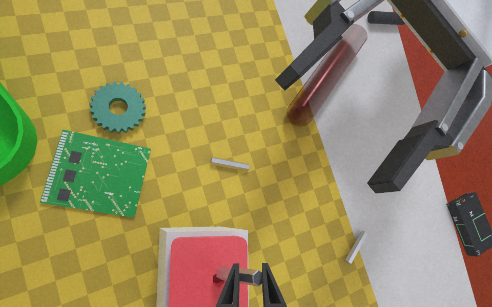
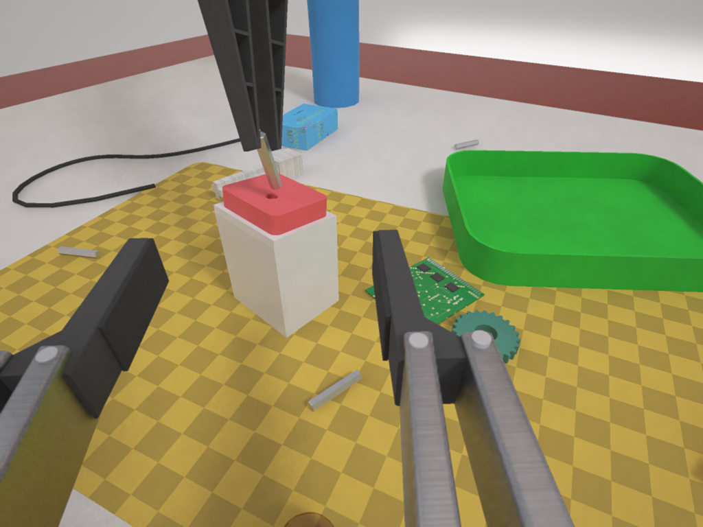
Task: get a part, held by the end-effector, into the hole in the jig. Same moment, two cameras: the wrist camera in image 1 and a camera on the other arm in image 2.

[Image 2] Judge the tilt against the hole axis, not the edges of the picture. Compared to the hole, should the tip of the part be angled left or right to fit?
Left.
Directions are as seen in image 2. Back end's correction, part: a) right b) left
a
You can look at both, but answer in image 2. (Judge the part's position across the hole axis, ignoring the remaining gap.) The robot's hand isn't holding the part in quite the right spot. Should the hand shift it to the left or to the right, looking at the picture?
It should shift it to the left.
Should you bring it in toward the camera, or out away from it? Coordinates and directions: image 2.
Out away from it
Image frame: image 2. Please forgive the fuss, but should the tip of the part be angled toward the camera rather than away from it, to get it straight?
Yes
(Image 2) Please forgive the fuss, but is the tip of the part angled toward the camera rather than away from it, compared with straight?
No
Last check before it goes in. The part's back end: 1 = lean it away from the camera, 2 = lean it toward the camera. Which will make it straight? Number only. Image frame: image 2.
1
